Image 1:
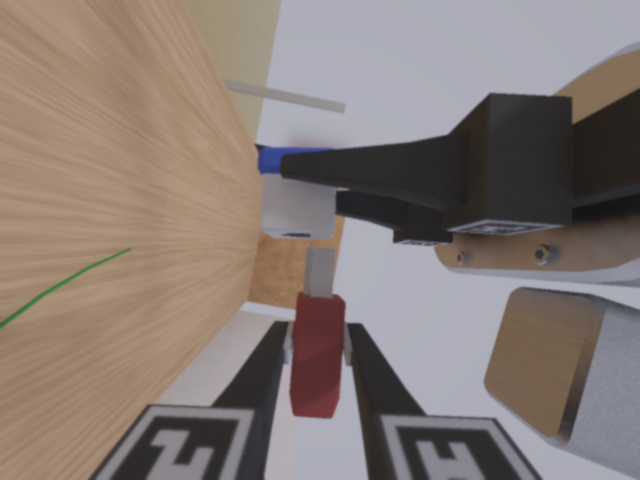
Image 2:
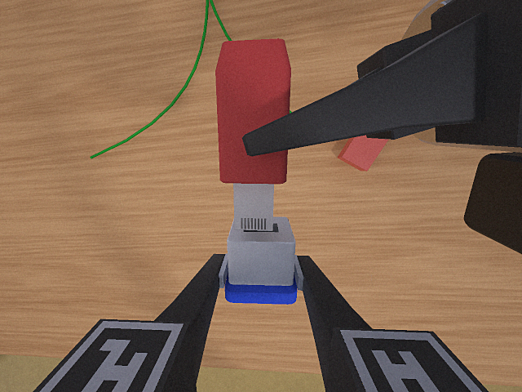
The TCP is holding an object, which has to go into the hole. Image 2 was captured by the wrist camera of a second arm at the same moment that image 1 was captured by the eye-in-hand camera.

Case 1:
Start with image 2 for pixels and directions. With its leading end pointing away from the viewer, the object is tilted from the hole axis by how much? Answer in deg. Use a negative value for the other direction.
-2
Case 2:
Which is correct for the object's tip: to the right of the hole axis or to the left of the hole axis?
left
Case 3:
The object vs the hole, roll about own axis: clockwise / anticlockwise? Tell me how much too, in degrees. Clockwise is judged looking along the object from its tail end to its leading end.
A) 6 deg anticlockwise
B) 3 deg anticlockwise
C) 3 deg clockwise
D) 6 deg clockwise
C
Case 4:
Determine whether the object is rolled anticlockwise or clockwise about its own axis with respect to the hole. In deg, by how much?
3 deg clockwise
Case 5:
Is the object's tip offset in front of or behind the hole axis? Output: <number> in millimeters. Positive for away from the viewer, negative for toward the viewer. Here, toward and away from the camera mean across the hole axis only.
-8
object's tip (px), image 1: (323, 249)
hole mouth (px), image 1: (299, 235)
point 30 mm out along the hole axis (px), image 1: (295, 331)
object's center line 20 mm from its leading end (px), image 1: (318, 311)
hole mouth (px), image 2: (261, 227)
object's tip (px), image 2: (254, 226)
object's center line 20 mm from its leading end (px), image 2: (254, 162)
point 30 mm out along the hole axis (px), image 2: (261, 140)
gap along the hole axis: 4 mm
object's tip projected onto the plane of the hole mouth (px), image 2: (254, 237)
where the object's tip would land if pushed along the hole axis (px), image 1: (323, 236)
